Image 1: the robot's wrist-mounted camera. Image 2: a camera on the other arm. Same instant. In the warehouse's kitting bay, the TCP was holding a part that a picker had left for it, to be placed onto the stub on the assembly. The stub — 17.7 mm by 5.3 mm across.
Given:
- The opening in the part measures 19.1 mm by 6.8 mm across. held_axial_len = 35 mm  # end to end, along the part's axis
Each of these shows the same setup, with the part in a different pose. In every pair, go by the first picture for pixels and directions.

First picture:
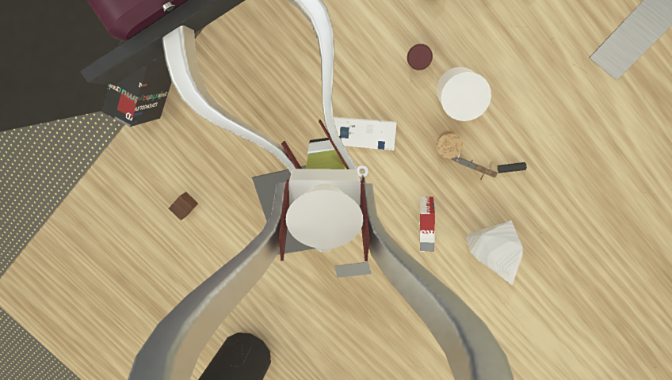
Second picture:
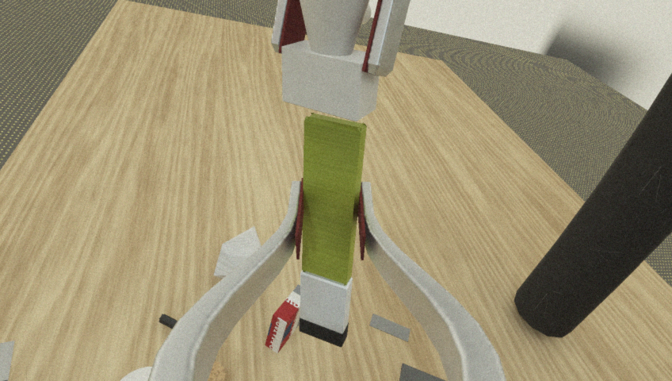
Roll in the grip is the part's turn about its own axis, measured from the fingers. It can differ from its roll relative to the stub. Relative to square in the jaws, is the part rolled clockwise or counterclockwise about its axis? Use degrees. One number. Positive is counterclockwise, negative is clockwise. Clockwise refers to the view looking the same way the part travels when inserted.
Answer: 0.0
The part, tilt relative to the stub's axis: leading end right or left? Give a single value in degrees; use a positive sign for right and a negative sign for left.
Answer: 0.0
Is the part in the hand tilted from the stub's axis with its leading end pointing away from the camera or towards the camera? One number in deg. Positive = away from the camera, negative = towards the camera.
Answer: 0.0
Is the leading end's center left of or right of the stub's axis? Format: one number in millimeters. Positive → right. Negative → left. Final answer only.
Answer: -0.3

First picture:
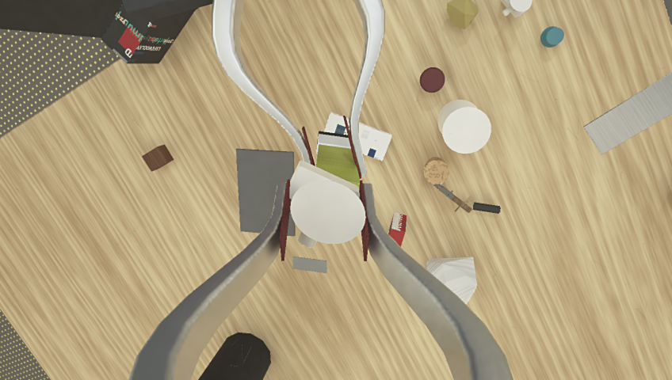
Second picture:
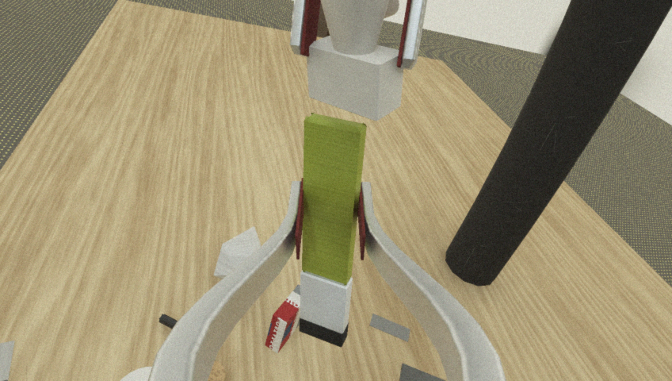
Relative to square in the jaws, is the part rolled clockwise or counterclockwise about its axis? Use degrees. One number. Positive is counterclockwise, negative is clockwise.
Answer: -25.0
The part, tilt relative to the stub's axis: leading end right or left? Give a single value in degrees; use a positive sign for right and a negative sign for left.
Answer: -3.0
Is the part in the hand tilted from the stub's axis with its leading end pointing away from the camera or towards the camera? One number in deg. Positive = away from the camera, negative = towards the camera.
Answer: 6.1
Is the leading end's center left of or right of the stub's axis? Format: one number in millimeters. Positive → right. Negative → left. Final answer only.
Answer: -5.3

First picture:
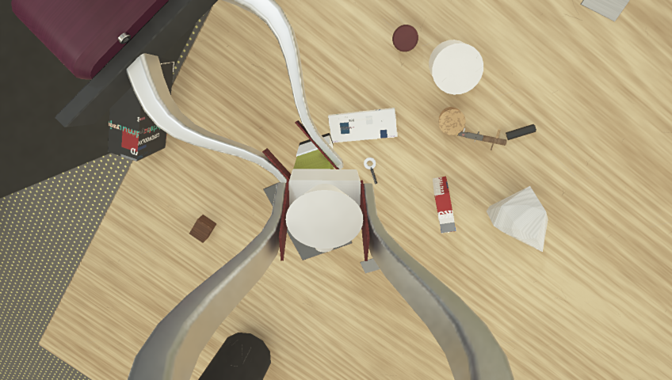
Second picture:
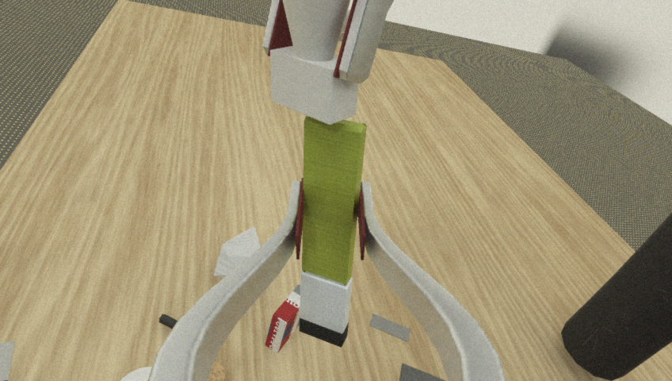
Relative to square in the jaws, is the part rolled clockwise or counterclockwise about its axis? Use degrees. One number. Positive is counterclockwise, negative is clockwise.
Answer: 0.0
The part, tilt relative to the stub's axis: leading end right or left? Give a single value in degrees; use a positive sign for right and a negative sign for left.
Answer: 0.0
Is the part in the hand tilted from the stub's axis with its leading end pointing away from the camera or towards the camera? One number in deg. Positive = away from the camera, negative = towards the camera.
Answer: 0.0
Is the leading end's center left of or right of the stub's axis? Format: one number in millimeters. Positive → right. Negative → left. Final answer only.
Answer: 5.1
